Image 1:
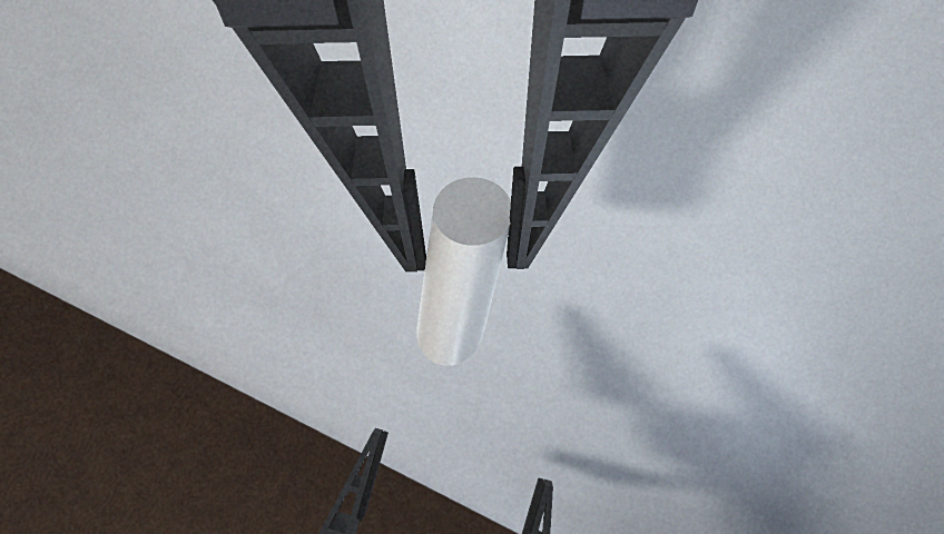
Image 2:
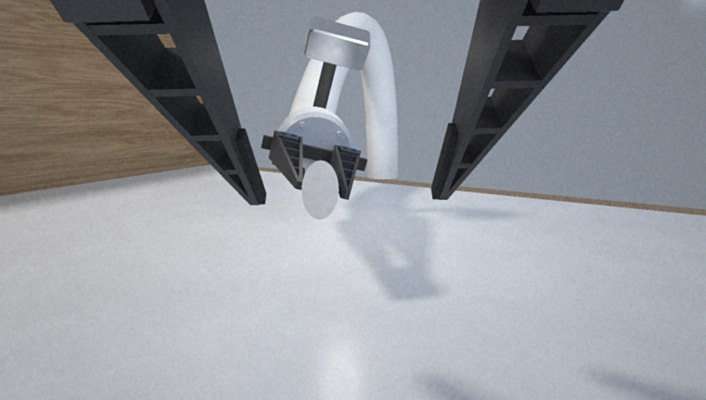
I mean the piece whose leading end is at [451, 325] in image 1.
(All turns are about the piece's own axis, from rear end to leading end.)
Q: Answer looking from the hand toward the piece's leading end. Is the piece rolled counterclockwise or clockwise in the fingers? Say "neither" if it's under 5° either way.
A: clockwise
